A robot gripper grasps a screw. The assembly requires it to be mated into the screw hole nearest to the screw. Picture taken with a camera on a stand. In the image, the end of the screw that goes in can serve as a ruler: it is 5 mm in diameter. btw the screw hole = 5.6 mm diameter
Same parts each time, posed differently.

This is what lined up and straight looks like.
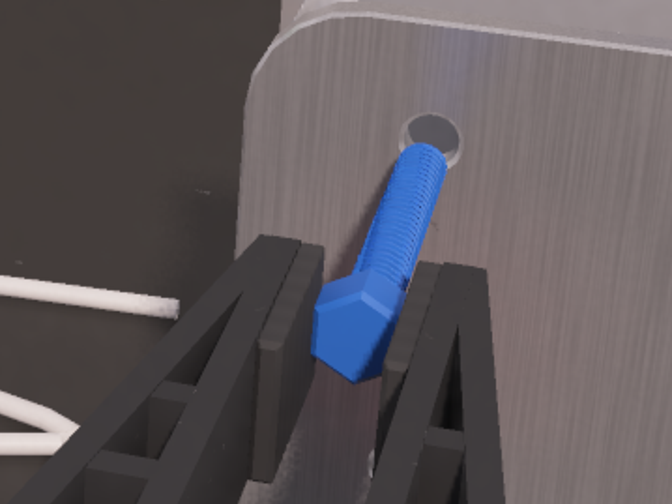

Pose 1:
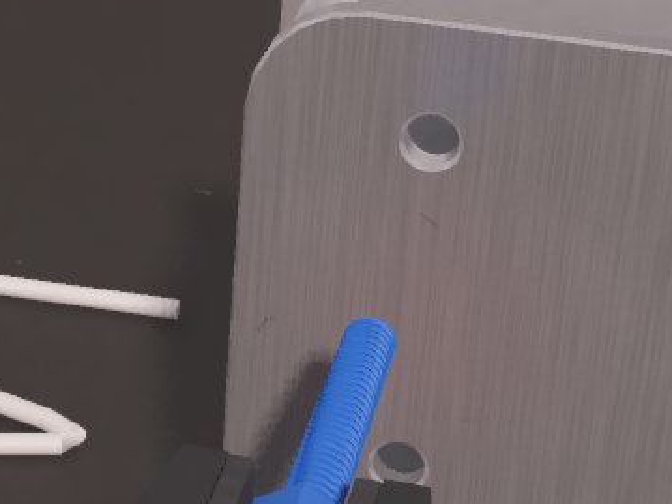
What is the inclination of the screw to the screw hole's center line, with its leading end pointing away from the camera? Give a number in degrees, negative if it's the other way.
0
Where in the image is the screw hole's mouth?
(430, 142)
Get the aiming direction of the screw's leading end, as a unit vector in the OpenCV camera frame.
[0.28, -0.38, 0.88]
